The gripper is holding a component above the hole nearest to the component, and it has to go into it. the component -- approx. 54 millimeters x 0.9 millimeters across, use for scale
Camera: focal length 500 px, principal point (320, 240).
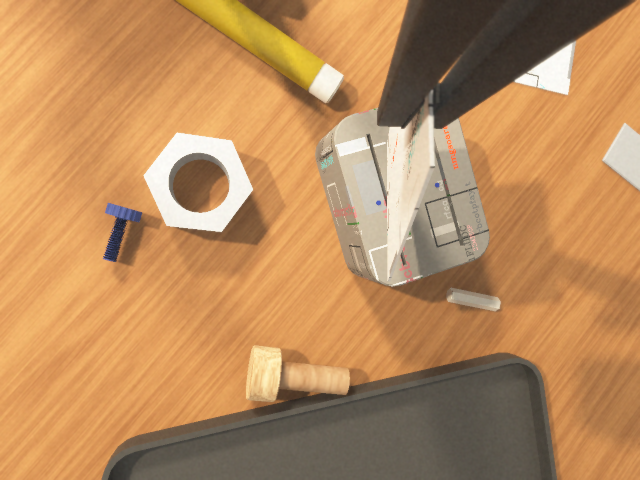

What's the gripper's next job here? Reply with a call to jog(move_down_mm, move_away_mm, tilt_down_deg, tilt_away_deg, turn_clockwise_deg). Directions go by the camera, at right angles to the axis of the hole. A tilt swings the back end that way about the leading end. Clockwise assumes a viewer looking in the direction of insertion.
jog(-3.5, 6.7, 22, 10, -21)
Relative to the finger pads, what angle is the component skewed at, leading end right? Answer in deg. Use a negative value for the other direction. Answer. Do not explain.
3.9
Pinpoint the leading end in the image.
(388, 209)
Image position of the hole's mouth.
(387, 200)
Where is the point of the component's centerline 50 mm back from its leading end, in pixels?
(405, 137)
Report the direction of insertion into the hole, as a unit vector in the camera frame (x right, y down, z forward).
[-0.19, -0.02, 0.98]
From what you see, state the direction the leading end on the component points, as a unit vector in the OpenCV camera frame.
[0.04, 0.33, 0.94]
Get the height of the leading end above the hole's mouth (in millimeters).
19.2 mm
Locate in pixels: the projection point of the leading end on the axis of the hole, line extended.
(404, 197)
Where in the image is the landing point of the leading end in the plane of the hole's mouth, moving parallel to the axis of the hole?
(372, 211)
